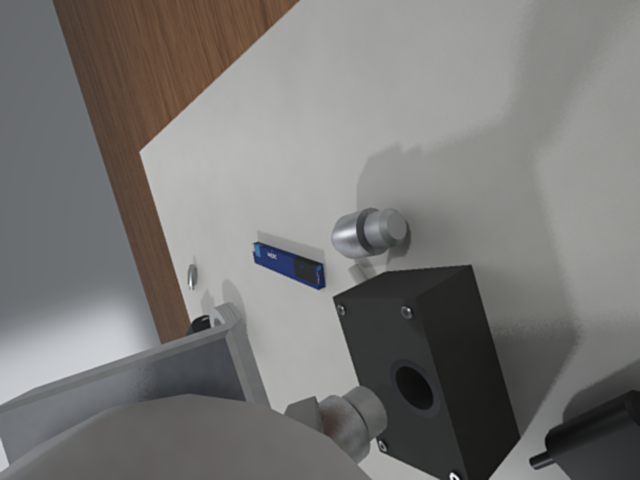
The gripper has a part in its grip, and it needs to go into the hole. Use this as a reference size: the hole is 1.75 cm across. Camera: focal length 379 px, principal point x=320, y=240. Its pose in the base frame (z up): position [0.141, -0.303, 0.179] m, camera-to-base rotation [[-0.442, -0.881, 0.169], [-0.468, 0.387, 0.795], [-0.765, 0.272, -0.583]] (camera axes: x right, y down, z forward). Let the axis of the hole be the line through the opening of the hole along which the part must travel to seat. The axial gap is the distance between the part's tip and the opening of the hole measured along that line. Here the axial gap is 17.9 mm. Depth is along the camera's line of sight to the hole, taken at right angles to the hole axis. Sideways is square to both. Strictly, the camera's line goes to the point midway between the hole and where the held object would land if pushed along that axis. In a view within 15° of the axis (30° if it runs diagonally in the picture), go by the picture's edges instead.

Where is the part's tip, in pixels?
x=373, y=404
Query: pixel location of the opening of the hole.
x=413, y=387
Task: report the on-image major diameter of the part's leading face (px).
36 px
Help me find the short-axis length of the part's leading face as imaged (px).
18 px
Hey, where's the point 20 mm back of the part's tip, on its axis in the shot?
x=332, y=436
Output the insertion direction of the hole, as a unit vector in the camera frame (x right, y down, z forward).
[0.77, -0.27, 0.58]
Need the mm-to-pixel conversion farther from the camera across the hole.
1.6
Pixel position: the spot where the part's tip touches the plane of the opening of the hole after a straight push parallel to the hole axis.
x=405, y=380
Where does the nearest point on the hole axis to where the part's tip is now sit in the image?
x=381, y=413
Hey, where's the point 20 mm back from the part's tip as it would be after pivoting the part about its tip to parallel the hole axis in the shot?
x=331, y=437
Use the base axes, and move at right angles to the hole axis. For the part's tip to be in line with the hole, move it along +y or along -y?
-y
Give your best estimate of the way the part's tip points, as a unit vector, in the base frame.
[-0.01, 0.05, -1.00]
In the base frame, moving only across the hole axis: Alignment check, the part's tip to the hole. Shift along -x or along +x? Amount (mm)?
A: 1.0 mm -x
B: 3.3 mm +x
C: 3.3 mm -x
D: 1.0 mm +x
C
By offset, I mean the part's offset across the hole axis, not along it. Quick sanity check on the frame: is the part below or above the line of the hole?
Above
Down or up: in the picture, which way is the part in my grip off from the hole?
up
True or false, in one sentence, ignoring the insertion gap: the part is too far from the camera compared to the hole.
True, it is too far from the camera.
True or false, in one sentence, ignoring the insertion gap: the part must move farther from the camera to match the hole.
False, it must not move farther from the camera.
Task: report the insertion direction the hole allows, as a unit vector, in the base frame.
[0.00, 0.00, -1.00]
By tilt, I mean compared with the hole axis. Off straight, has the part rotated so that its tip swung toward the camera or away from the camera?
Away from the camera
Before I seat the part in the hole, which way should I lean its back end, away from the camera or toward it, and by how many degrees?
Away from the camera, by 3 degrees.
